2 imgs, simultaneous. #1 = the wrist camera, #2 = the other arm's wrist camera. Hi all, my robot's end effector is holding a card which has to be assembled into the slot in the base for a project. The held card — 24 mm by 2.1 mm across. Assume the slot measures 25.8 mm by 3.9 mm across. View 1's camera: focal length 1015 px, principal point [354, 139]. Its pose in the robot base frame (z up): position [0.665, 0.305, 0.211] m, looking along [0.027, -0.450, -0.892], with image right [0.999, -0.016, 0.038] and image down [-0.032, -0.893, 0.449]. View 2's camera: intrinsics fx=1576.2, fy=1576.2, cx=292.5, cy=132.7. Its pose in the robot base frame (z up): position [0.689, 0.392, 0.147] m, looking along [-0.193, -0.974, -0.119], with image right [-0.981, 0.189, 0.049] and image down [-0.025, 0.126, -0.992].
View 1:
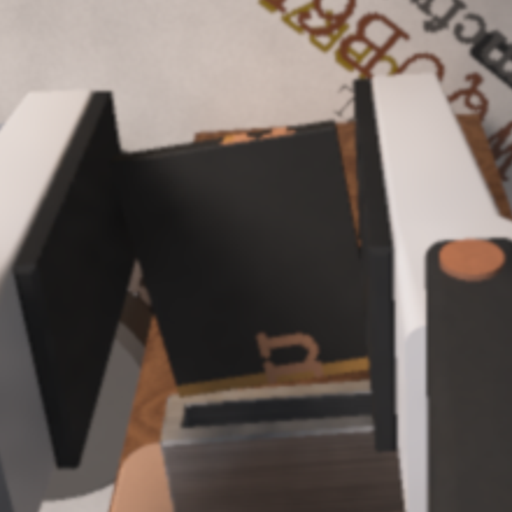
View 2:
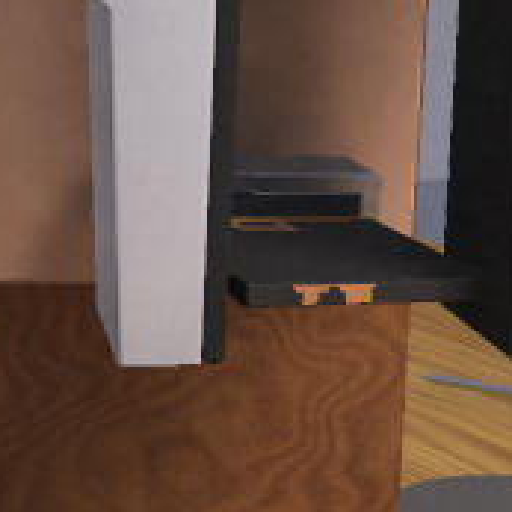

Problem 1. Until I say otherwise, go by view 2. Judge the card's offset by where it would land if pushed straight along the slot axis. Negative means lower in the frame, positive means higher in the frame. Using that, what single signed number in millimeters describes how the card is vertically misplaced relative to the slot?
-1 mm

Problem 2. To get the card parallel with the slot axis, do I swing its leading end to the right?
yes

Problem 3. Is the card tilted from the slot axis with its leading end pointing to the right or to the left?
left

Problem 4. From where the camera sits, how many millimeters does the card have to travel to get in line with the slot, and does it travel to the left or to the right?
1 mm, to the left

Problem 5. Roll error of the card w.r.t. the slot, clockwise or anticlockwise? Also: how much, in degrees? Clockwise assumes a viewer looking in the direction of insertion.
0°

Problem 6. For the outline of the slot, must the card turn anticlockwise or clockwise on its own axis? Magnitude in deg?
0°

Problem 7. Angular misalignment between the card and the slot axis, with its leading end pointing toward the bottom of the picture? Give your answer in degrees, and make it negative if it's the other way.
0
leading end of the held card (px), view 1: [280, 378]
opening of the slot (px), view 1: [291, 408]
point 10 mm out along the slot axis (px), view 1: [284, 340]
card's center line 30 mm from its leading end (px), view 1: [226, 157]
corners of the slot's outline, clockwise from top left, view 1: [185, 404], [398, 389], [401, 411], [181, 427]
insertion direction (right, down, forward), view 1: [0.06, 0.89, 0.45]
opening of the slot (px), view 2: [248, 210]
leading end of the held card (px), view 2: [264, 226]
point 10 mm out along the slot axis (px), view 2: [267, 227]
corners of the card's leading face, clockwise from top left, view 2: [157, 218], [367, 216], [366, 234], [156, 238]
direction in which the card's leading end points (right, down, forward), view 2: [-0.32, -0.13, 0.94]
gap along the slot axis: 4 mm
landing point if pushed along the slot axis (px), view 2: [257, 220]
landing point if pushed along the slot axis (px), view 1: [282, 402]

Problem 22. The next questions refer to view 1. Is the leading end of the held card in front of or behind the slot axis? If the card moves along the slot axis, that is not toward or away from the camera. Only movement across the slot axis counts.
behind

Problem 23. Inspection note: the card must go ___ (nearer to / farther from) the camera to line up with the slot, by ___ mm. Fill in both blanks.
Nearer to, 1 mm
